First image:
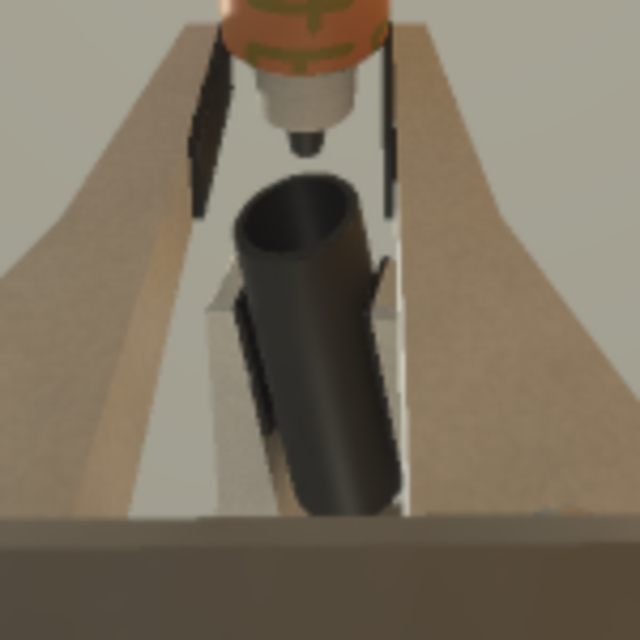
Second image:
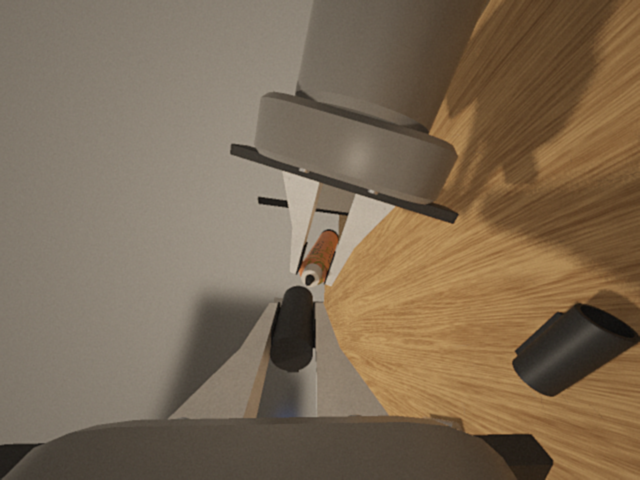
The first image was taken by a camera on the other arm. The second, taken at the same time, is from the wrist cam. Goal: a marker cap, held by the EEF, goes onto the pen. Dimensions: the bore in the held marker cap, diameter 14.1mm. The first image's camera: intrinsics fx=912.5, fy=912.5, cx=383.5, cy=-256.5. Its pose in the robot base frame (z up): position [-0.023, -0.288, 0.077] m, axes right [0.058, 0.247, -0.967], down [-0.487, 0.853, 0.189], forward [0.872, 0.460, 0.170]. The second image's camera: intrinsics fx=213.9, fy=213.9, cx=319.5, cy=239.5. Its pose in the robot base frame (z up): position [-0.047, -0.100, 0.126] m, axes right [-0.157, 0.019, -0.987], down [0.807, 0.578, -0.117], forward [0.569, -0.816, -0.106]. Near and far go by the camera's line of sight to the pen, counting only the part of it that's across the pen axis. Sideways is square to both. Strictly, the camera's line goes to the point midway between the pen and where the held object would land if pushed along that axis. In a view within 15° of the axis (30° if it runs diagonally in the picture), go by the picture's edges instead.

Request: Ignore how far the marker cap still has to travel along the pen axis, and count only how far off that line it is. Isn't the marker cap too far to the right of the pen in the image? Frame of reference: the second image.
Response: No
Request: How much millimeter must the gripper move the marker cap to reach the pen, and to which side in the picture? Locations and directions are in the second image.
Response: 1.2 mm to the right
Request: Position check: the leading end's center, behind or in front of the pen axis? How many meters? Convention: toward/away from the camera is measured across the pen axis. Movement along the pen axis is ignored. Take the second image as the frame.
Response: Behind, 0.0041 m
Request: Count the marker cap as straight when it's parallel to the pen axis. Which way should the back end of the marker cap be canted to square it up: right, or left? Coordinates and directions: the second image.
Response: It should be canted left.
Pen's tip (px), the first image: (306, 147)
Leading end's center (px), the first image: (295, 213)
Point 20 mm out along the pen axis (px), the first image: (306, 282)
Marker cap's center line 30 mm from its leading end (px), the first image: (338, 402)
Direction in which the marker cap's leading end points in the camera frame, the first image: [-0.18, -0.97, -0.18]
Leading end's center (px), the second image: (298, 298)
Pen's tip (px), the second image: (307, 283)
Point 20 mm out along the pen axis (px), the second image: (299, 300)
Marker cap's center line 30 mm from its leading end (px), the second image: (293, 336)
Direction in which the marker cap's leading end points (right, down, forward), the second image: [-0.03, -0.30, 0.95]
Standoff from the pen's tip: 0.0129 m
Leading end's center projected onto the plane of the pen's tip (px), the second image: (303, 287)
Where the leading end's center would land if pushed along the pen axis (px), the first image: (295, 128)
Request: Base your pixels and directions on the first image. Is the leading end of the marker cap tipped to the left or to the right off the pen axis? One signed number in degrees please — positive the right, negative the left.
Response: -11
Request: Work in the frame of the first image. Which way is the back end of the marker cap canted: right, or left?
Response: It's canted right.
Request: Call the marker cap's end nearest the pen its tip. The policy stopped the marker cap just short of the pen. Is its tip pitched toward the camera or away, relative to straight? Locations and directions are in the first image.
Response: Its tip is pitched away from the camera.
